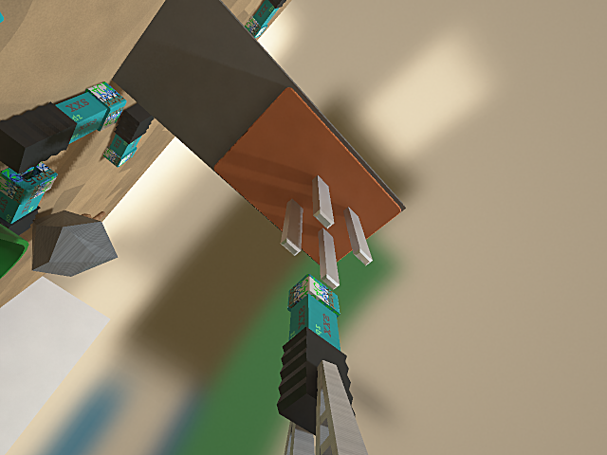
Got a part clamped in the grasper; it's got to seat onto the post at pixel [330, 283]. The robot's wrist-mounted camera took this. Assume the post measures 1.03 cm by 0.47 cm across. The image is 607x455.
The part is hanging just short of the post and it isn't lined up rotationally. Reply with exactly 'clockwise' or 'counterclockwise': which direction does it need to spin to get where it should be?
clockwise
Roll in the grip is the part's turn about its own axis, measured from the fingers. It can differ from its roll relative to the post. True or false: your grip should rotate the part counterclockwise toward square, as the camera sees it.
True
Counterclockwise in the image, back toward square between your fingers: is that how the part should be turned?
Yes
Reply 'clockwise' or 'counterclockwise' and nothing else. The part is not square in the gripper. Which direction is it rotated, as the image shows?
clockwise
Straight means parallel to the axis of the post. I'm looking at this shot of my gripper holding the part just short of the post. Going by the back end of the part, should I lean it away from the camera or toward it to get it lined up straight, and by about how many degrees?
Away from the camera, 2°
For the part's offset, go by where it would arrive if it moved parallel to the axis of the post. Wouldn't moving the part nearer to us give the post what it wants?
No
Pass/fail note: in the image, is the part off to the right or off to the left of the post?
Off to the left
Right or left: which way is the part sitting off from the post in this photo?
left
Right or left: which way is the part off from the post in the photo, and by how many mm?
Left, 9 mm
